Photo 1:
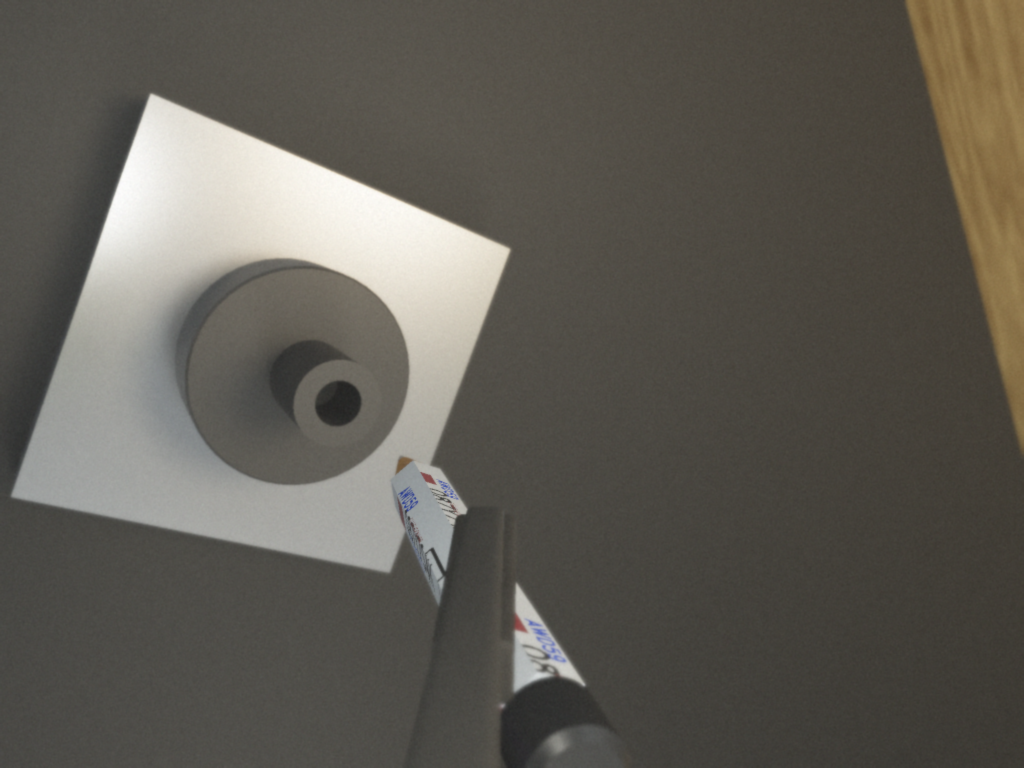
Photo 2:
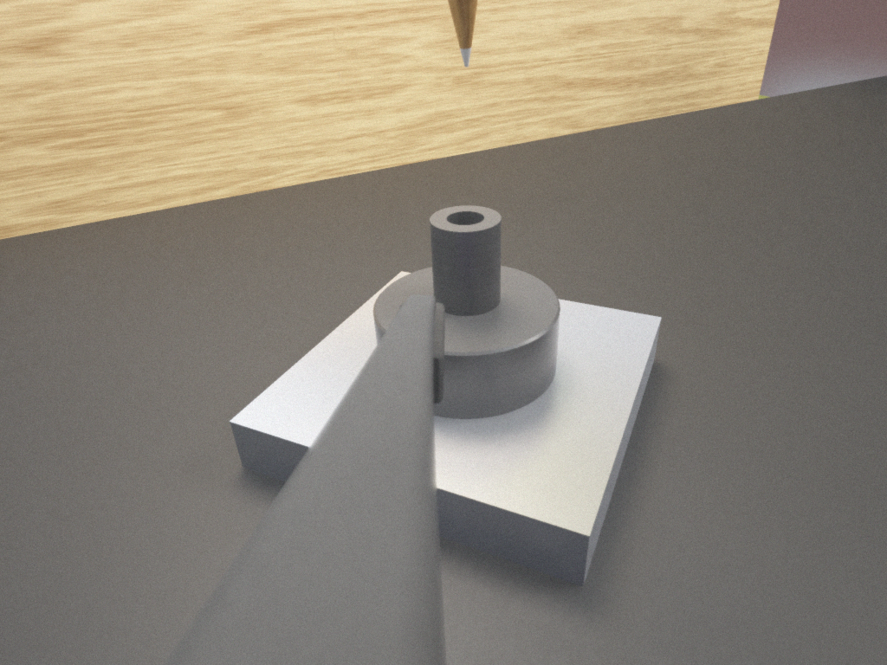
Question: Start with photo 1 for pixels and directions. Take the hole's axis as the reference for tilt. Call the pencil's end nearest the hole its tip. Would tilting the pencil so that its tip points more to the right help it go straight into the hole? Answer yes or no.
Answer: no
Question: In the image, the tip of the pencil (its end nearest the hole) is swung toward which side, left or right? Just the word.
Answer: right
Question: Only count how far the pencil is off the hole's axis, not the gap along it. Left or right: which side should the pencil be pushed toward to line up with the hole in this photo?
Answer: left
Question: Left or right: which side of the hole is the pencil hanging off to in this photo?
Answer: right
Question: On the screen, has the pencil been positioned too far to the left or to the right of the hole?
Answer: It has been positioned too far to the right.
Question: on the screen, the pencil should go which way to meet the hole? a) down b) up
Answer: b
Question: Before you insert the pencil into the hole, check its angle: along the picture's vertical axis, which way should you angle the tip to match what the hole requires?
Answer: Up
